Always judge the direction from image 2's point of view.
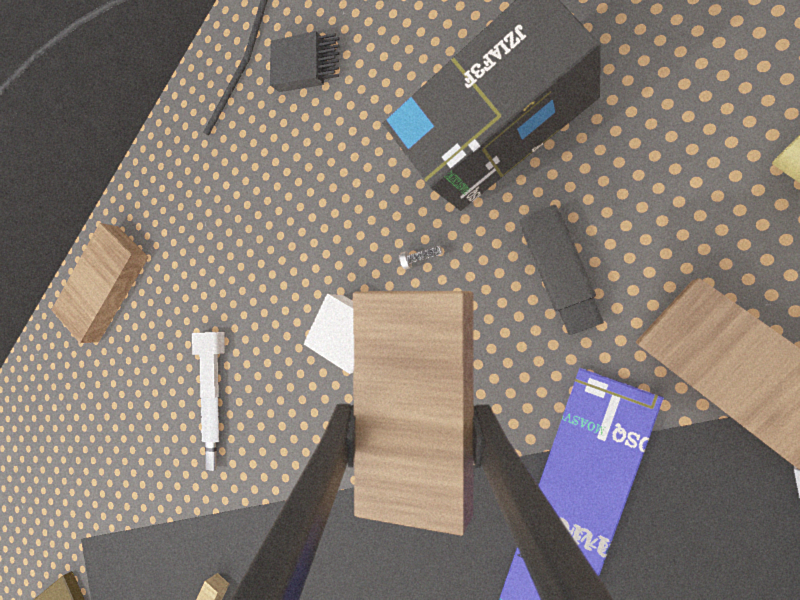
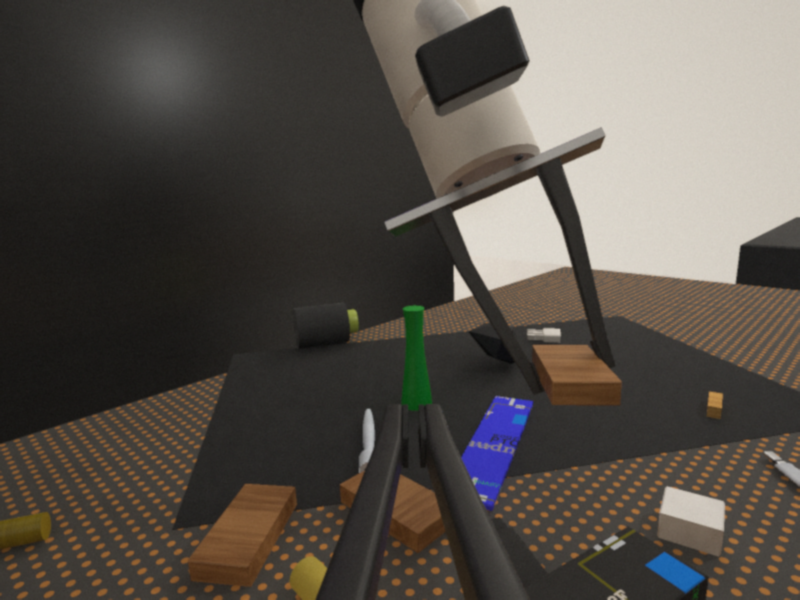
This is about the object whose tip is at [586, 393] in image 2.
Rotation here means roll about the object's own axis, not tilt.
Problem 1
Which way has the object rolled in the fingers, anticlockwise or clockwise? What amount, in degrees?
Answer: Clockwise, 21.5°
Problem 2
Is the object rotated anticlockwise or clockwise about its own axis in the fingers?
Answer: Clockwise
